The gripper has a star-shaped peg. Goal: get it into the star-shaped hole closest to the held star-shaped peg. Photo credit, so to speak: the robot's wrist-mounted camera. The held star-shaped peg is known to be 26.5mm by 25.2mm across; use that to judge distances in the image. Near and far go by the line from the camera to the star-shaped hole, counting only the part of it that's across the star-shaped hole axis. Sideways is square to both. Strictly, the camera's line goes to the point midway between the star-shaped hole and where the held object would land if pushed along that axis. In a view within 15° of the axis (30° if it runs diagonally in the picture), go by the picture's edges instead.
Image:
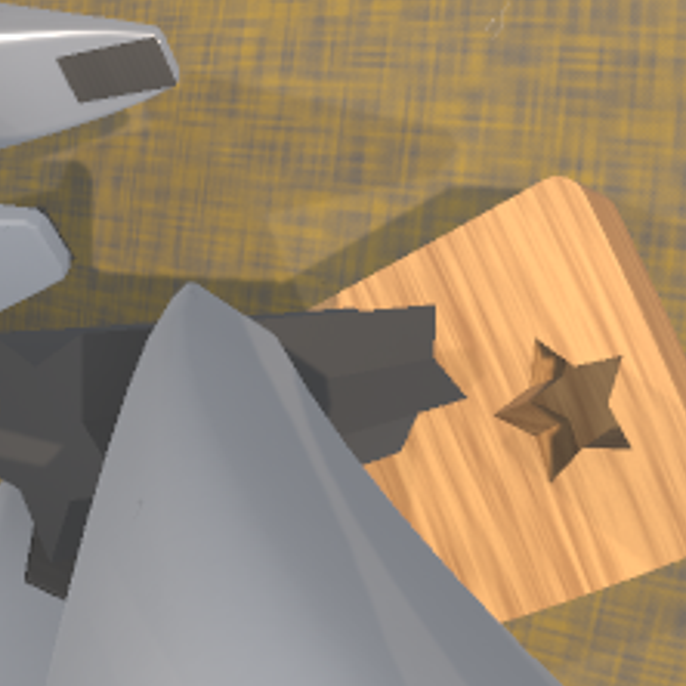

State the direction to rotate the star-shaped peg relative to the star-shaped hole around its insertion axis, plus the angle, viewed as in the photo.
clockwise, 13°
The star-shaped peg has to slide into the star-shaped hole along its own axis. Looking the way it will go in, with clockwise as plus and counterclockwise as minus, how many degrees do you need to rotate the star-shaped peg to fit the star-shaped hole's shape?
+13°
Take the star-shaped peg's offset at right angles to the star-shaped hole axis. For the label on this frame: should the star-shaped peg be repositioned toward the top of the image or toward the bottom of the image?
Bottom
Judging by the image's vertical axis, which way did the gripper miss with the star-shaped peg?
Up
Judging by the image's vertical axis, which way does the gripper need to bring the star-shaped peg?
Down
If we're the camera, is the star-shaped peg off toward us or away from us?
away from us
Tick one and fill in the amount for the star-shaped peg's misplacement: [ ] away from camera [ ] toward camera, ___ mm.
Away from camera, 17 mm
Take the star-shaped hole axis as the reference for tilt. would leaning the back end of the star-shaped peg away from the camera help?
no
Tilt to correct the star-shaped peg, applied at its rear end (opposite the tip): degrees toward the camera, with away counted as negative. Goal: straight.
5°
